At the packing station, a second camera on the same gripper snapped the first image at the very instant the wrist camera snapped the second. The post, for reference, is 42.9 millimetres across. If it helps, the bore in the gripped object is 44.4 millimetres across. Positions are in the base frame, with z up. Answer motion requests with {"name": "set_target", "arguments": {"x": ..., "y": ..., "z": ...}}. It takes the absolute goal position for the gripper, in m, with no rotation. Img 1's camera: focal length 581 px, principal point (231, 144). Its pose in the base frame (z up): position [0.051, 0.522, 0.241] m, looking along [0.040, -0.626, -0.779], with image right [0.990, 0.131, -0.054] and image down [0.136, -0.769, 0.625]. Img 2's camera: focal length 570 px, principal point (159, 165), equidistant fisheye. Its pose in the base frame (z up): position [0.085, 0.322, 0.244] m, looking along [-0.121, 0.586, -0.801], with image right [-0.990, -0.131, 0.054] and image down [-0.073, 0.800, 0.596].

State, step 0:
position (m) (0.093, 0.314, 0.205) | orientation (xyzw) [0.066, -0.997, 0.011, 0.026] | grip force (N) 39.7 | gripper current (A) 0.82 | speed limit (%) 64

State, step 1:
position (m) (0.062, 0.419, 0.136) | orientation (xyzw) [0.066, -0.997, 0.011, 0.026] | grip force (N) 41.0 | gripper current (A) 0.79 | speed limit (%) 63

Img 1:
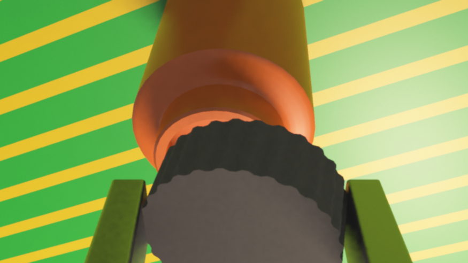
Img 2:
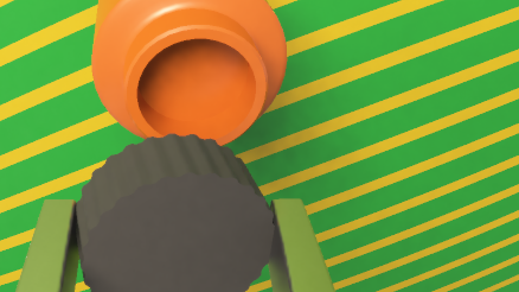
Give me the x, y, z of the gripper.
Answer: (0.062, 0.419, 0.136)
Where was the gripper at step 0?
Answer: (0.093, 0.314, 0.205)
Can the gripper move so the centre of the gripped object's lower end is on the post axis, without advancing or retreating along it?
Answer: {"name": "set_target", "arguments": {"x": 0.054, "y": 0.400, "z": 0.136}}
